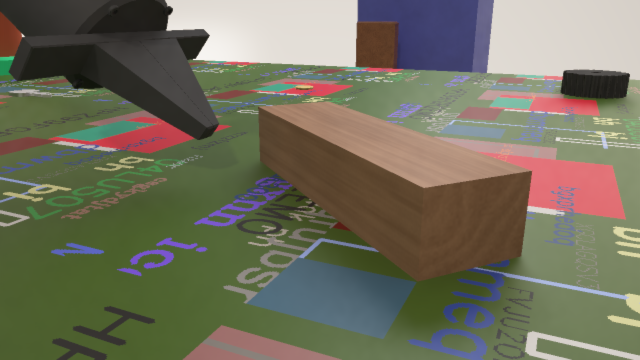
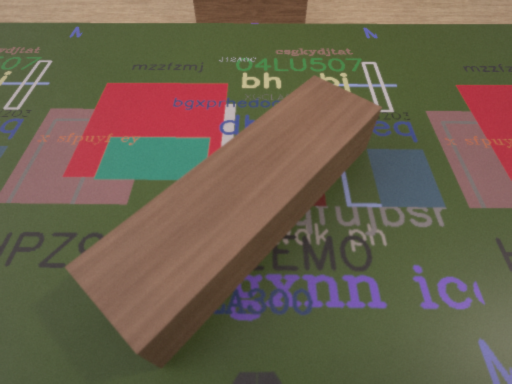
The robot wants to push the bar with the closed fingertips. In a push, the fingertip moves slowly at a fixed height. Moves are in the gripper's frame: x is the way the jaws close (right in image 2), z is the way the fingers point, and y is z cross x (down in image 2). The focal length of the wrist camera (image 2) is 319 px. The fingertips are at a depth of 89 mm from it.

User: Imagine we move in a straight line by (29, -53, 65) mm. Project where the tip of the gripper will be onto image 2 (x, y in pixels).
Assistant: (321, 157)

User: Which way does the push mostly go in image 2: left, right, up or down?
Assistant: up

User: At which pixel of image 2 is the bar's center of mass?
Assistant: (252, 193)

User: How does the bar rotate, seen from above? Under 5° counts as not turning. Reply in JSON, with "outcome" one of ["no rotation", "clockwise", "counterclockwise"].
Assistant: {"outcome": "counterclockwise"}

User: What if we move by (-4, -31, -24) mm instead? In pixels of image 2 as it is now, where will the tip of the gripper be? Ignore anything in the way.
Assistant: (235, 348)
